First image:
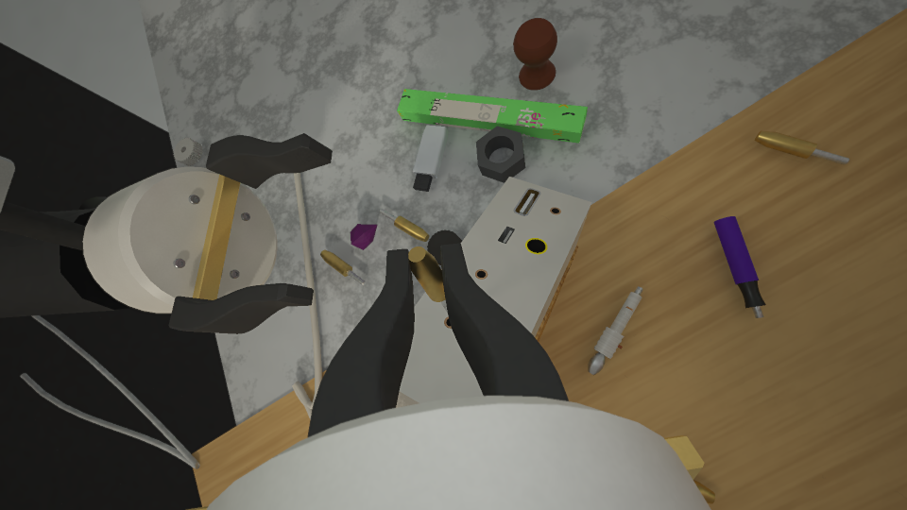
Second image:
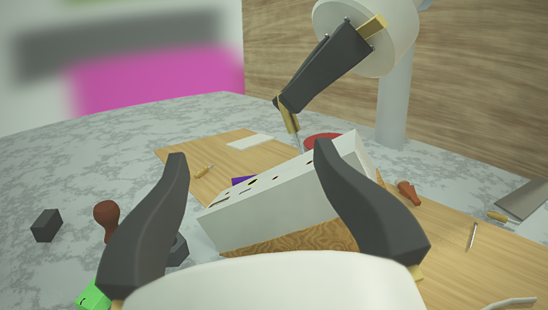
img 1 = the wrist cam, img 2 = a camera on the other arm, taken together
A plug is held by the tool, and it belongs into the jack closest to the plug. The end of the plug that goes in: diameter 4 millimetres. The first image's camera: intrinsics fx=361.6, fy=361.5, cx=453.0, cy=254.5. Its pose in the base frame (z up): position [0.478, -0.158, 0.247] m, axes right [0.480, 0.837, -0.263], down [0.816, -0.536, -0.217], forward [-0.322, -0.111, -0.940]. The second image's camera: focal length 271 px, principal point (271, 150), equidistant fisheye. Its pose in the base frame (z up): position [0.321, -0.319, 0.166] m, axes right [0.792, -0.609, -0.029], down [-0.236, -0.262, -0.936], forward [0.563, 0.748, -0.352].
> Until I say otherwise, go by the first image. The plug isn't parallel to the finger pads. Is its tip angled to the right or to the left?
Right
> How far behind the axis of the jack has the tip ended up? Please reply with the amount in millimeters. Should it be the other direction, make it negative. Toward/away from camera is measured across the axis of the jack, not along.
1.5
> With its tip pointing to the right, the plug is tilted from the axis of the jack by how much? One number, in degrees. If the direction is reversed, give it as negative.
12.6
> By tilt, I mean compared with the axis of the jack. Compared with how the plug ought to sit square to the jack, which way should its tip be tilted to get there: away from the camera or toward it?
Toward it
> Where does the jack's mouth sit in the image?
(451, 322)
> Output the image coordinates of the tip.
(450, 309)
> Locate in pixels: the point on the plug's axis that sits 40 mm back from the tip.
(422, 263)
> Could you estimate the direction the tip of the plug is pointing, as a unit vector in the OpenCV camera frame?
[0.23, 0.51, 0.83]
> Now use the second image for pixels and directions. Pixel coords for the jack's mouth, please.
(309, 162)
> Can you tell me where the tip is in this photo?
(302, 153)
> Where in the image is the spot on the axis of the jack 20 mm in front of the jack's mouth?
(295, 138)
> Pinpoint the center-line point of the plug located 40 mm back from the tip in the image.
(283, 101)
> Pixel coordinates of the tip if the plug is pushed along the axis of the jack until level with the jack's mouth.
(307, 163)
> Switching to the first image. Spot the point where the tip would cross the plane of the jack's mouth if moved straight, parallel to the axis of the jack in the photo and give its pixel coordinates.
(450, 319)
